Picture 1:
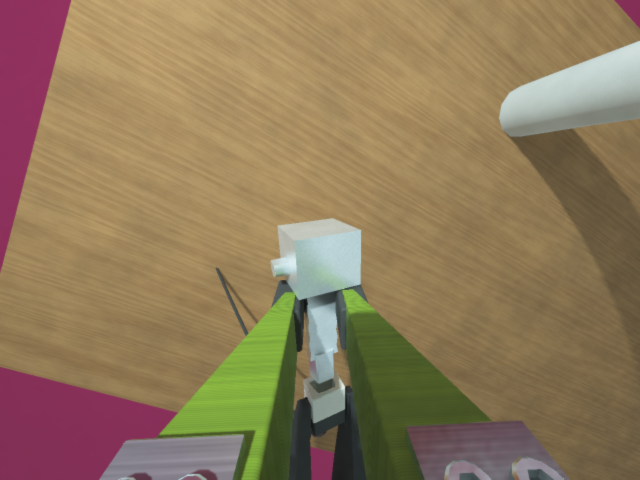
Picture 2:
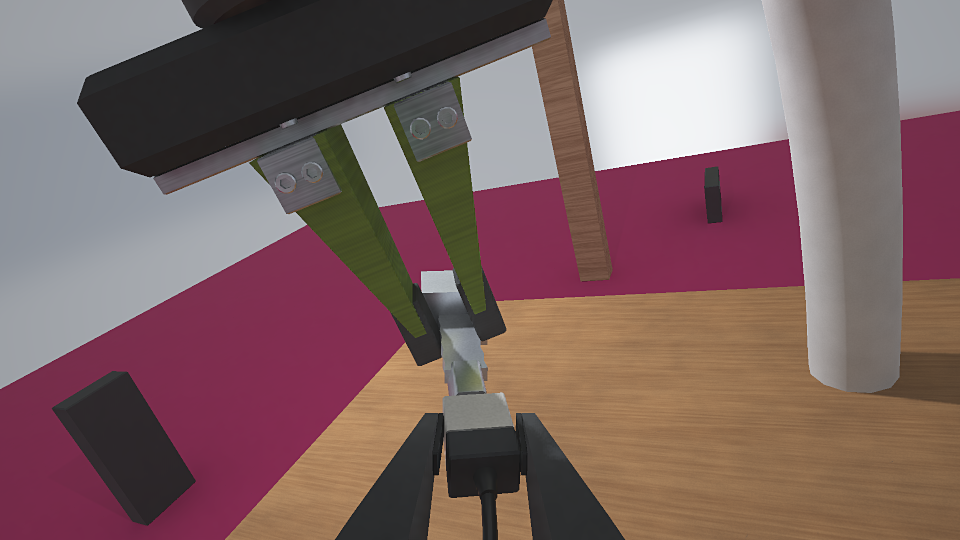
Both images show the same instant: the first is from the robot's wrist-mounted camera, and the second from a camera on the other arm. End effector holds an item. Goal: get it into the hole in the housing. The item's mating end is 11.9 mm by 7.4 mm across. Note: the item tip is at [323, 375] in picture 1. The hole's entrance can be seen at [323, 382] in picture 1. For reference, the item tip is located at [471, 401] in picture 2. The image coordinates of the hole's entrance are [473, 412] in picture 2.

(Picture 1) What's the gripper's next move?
It's lined up and straight, so guide it straight in.

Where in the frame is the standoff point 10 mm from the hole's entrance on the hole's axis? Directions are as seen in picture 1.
[323, 366]

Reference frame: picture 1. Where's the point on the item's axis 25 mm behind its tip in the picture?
[321, 332]

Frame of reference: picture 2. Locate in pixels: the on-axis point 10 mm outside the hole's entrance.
[469, 391]

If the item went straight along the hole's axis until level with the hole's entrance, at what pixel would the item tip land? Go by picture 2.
[472, 412]

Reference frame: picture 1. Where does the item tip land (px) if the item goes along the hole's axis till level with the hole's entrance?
[323, 383]
